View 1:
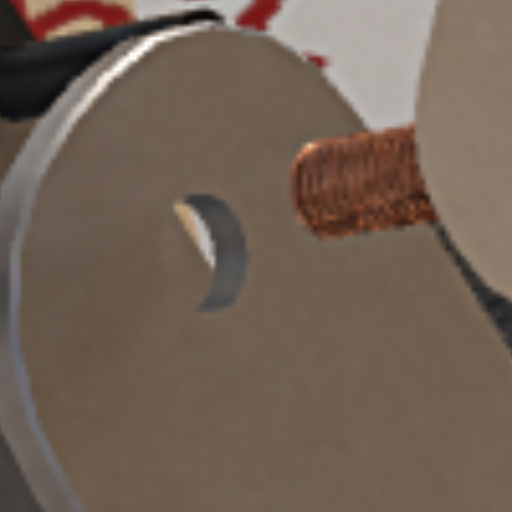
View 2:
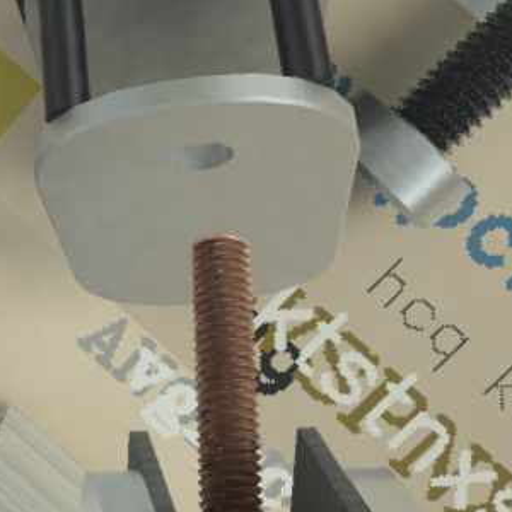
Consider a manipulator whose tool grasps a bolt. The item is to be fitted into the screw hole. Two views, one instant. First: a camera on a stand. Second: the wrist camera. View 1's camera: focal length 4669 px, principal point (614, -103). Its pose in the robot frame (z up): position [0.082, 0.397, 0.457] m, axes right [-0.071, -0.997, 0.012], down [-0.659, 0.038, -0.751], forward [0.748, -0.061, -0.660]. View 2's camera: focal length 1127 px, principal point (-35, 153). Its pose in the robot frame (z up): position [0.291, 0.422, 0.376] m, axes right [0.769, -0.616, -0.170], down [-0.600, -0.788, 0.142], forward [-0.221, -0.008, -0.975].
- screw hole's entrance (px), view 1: (204, 253)
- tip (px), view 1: (324, 189)
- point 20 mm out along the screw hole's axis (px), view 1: (445, 217)
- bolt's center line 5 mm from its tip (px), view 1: (378, 180)
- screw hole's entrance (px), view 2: (198, 157)
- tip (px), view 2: (220, 244)
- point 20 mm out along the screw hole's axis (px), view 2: (221, 335)
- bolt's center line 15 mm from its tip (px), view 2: (226, 387)
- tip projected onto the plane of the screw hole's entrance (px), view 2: (207, 146)
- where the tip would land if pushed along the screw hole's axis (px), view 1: (191, 210)

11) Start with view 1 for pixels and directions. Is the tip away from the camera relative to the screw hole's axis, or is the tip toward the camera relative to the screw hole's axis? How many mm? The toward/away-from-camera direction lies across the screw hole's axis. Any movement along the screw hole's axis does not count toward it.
1 mm toward

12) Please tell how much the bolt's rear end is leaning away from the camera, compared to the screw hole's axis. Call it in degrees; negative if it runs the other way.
-6

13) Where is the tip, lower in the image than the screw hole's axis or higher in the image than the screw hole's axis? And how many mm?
3 mm higher

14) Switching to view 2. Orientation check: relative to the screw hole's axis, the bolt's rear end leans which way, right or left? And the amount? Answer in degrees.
5° left
